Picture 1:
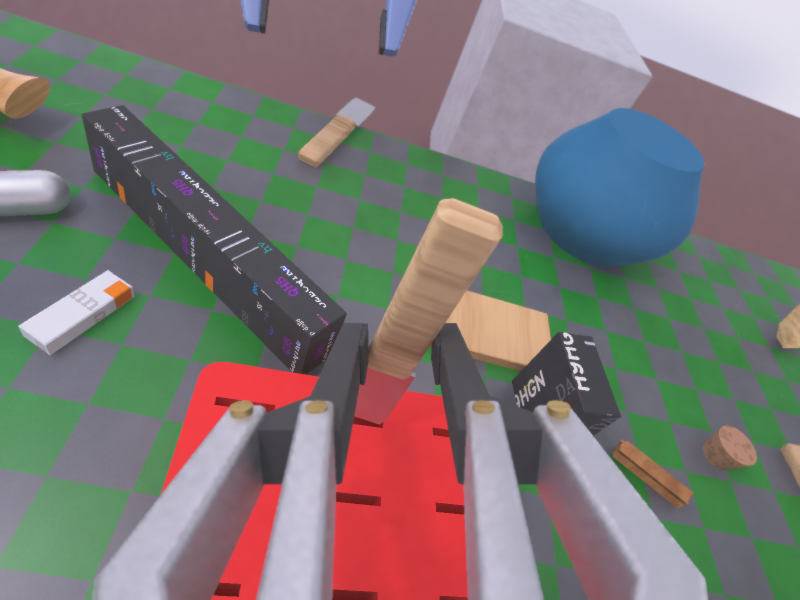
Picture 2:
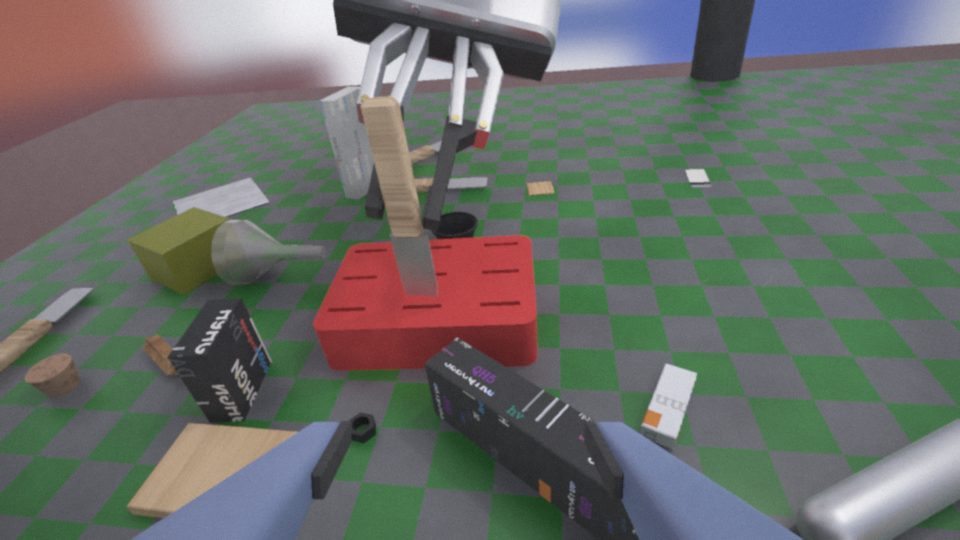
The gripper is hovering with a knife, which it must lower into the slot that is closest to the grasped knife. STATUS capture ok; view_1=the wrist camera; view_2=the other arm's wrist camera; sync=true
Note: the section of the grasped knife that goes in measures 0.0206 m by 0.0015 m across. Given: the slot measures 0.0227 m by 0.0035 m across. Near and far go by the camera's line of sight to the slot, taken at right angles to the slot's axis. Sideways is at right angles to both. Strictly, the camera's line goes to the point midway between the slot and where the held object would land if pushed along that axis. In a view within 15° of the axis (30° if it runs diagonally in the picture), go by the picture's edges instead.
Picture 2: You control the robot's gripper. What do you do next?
Roll the knife 10.2° counterclockwise, as seen from its rear end. Shift the knife 1.4 mm left and 1.3 mm to the near side. Then slide it straight in.
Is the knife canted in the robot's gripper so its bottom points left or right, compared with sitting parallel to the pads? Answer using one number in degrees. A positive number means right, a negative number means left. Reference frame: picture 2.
18.1
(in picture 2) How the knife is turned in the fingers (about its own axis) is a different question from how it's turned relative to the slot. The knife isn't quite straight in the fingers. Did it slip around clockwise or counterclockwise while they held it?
It slipped around clockwise, 10.6 degrees.
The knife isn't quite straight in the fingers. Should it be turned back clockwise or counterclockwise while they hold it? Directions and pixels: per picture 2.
It should be turned back counterclockwise, 10.6 degrees.
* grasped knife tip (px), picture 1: [357, 416]
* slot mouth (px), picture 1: [356, 420]
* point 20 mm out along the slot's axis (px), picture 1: [368, 398]
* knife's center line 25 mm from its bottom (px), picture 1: [375, 386]
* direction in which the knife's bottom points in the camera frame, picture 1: [-0.31, 0.61, 0.73]
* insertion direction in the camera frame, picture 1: [-0.29, 0.61, 0.73]
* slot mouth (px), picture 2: [421, 306]
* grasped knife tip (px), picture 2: [422, 295]
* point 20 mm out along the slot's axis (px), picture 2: [416, 278]
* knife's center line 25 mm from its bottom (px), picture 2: [414, 258]
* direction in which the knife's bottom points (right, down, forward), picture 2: [0.12, 0.81, 0.58]
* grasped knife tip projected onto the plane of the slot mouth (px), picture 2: [423, 304]
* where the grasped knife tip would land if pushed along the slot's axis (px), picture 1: [354, 423]
